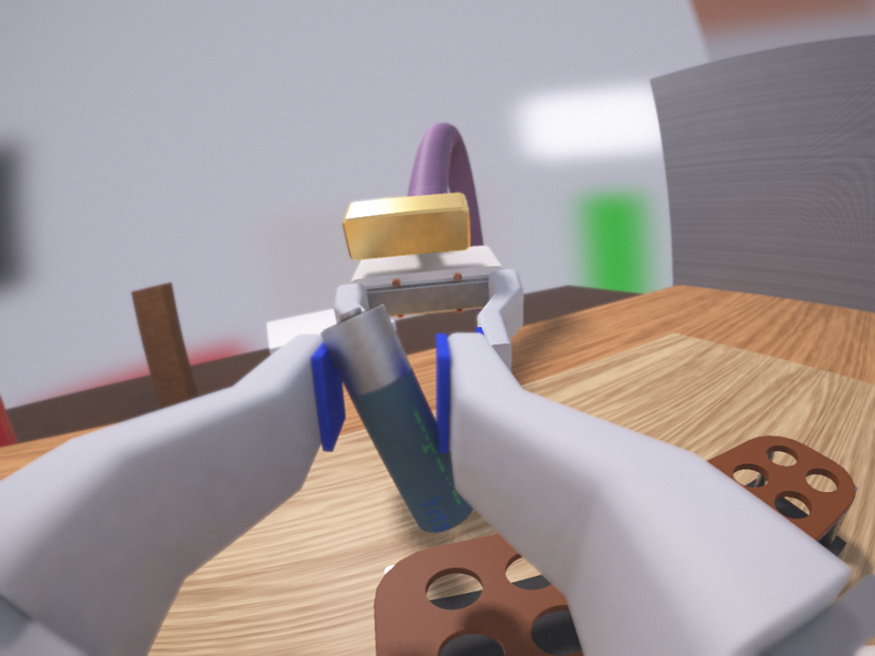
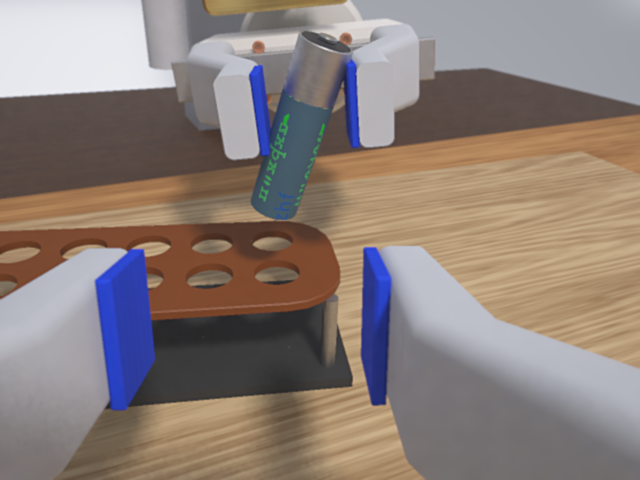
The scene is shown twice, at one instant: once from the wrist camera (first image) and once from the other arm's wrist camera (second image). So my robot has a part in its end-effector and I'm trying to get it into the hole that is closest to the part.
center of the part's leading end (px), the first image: (446, 513)
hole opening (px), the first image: (453, 587)
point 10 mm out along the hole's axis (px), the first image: (450, 564)
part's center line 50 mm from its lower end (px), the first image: (351, 317)
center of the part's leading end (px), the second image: (273, 207)
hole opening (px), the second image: (276, 272)
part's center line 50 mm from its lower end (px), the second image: (326, 41)
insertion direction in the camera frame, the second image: [-0.03, 0.88, 0.48]
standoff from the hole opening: 25.1 mm
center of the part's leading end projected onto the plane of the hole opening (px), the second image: (274, 277)
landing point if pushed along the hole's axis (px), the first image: (455, 578)

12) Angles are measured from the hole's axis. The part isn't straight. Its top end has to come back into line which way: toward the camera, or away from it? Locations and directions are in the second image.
away

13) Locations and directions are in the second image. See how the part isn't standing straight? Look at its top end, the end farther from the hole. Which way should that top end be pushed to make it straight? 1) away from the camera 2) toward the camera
1

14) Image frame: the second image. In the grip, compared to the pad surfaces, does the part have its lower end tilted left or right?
left

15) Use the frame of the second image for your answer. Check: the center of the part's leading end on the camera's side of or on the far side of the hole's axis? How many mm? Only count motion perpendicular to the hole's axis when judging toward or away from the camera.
camera's side, 3.1 mm

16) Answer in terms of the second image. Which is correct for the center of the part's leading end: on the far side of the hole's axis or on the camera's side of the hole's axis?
camera's side

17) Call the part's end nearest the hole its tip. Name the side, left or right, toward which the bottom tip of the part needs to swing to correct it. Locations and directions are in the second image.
right

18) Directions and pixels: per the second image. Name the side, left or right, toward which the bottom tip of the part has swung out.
left

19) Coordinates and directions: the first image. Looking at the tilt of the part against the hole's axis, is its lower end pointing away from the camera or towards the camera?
towards

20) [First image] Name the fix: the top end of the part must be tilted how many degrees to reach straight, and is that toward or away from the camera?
7 degrees toward the camera
